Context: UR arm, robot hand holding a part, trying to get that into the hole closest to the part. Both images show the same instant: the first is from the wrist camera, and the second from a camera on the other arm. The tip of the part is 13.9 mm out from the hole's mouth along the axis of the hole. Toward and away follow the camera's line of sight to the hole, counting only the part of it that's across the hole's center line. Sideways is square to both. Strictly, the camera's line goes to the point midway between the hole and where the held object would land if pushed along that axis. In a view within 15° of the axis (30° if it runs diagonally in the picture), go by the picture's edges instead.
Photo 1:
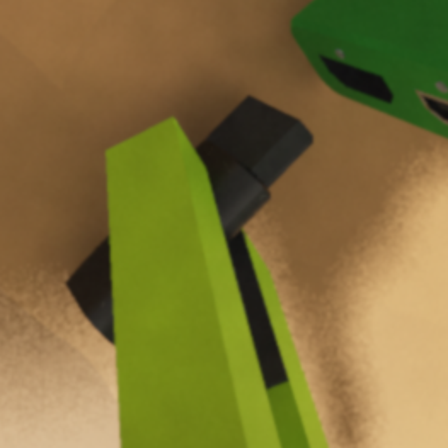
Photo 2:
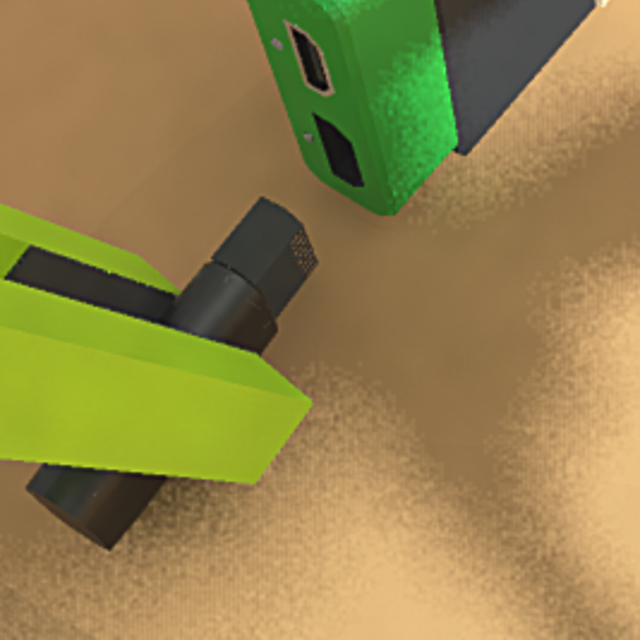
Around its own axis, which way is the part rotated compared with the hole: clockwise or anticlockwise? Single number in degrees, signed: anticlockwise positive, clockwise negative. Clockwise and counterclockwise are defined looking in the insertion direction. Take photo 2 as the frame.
1

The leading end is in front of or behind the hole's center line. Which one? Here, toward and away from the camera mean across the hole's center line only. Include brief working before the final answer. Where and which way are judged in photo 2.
Photo 2: leading end at (292,234), hole at (340,154)
Photo 1: leading end at (284,119), hole at (357,79)
Let g be the gap along the axis, d the offset away from photo 2's camera, and s the offset to the right in photo 2
s ≈ 3.3 mm
In photo 2 it looks 14.9 mm out along the axis: 0.94 g + 0.34 d = 14.9
In photo 1 it looks -3.5 mm across the axis (down is positive): -0.91 d + 0.42 s = -3.5
Solving: g = 13.9 mm, d = 5.4 mm
=> behind

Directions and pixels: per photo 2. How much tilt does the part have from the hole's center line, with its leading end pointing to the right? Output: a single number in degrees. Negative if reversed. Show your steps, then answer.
Leading end at (292,234)
50 mm back along its center line: (84,499)
If it were straight, that would be at (62,483)
The difference has a component of 27.4 px to the right
At about 6.87 px/mm, that's 27.4 / 6.87 = 4.0 mm
Its tail end leans asin(4.0 / 50) = 5° that way, so its leading end points to the left
=> -5

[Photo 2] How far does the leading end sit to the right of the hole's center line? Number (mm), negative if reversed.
3.3

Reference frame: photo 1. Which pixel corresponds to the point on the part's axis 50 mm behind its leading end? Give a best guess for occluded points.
(104,301)

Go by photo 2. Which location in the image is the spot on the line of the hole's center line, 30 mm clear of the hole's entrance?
(214,288)

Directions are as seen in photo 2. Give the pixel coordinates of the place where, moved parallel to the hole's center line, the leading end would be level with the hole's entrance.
(347,175)

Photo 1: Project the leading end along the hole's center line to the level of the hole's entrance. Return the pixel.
(337,72)

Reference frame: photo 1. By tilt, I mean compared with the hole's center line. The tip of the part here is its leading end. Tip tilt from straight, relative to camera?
3° toward the camera.
